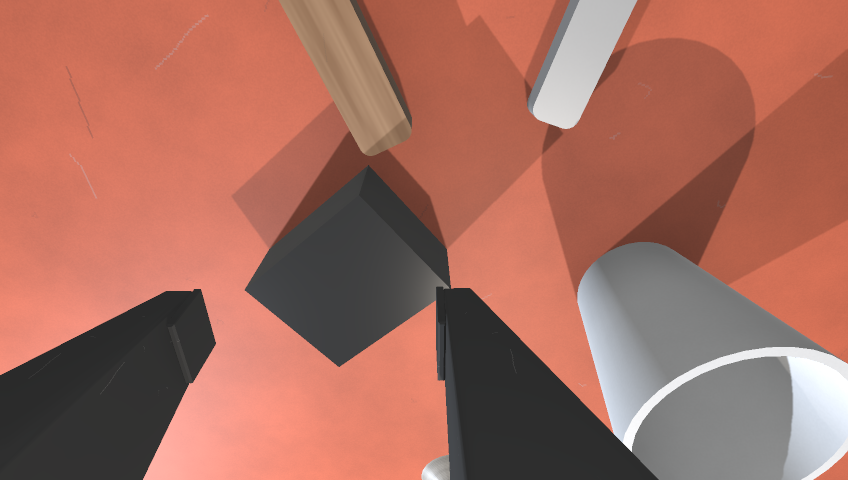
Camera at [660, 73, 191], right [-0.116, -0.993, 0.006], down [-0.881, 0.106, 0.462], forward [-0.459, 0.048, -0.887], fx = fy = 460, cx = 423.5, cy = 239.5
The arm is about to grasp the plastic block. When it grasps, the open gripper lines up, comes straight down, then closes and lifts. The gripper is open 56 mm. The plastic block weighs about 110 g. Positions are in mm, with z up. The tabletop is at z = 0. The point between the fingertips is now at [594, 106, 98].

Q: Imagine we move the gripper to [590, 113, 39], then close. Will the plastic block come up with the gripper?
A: No.

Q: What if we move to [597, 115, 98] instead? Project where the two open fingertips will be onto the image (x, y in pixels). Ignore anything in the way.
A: [171, 311] and [399, 309]

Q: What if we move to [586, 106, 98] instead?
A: [220, 342] and [439, 340]
